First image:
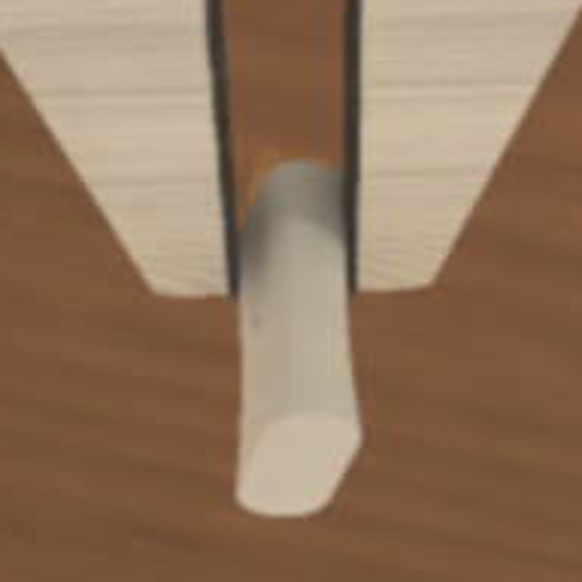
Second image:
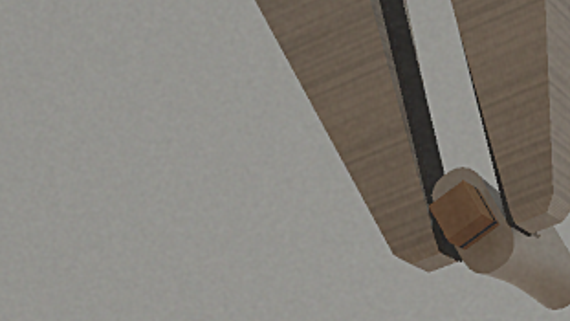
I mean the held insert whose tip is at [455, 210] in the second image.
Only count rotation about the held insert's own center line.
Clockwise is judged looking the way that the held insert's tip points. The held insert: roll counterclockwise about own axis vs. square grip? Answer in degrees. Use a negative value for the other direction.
-16
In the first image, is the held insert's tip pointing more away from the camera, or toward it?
Away
